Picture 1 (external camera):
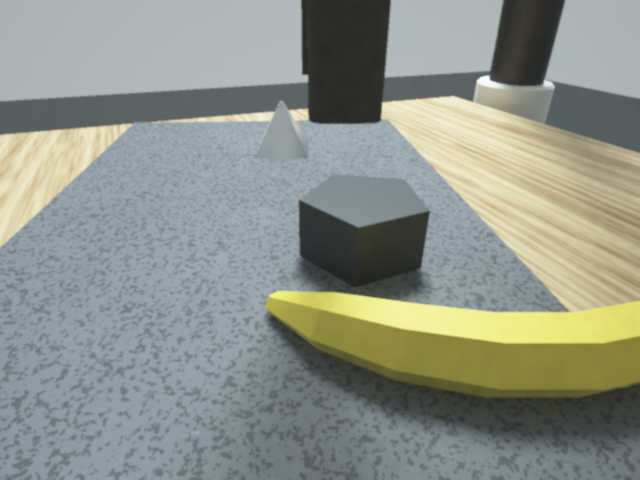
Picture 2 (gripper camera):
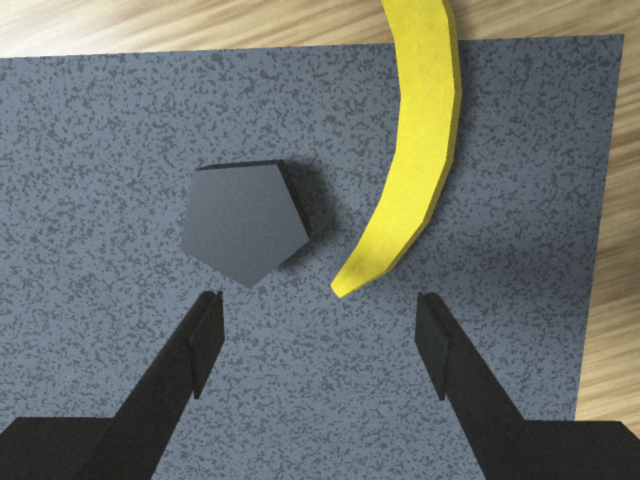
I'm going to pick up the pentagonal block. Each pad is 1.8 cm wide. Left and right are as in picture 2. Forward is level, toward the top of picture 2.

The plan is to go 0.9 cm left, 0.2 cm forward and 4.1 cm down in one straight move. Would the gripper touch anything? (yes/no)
no
